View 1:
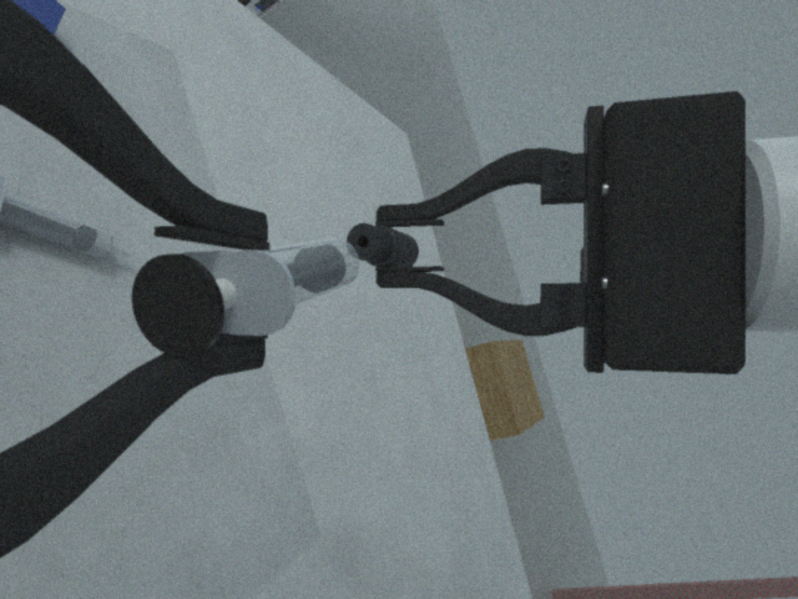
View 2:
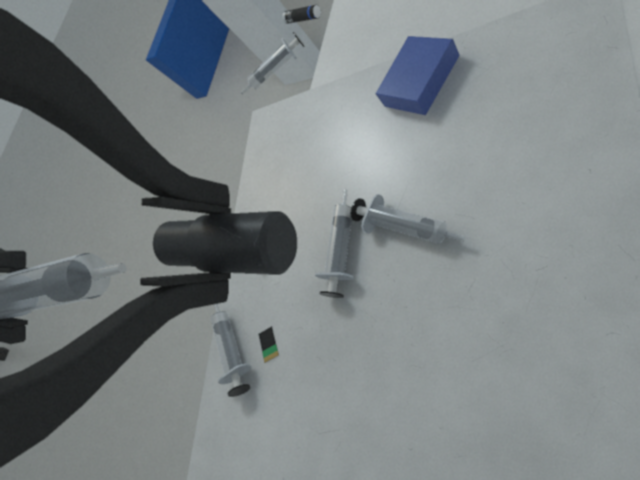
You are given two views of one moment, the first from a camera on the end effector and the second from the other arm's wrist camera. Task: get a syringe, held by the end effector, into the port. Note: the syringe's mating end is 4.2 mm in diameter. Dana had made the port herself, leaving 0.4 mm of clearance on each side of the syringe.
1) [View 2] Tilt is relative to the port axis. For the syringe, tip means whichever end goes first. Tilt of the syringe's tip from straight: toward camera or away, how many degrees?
Away, 4°
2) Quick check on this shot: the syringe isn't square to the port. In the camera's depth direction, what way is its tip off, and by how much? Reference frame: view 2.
Away from the camera, 4°
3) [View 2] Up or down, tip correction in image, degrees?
Down 11°
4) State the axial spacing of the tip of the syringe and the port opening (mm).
17.8 mm
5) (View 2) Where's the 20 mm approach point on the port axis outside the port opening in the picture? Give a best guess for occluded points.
[132, 243]
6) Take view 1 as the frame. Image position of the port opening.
[362, 241]
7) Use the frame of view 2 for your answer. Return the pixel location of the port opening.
[171, 243]
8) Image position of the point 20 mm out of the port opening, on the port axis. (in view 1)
[339, 235]
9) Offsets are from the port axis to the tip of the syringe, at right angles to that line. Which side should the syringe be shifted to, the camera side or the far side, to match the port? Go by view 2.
The far side, 5.1 mm.
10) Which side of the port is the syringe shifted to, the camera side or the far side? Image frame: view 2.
The camera side, 5.1 mm.
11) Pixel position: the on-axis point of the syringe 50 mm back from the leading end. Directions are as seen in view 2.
[34, 288]
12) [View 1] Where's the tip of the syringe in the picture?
[354, 258]
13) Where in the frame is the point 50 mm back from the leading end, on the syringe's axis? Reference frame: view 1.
[286, 276]
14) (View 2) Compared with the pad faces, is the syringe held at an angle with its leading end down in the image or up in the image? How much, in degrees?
Up, 11°
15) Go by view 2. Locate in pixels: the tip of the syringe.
[122, 268]
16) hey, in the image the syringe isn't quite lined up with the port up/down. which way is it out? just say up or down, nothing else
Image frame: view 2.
down
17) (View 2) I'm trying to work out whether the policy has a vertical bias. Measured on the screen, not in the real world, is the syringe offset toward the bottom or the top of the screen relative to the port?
Bottom
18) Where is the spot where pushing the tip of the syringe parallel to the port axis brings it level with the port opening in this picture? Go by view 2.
[157, 269]
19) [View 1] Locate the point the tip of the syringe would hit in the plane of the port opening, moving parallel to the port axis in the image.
[374, 262]
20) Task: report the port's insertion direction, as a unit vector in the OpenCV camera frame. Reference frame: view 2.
[0.87, -0.01, -0.49]
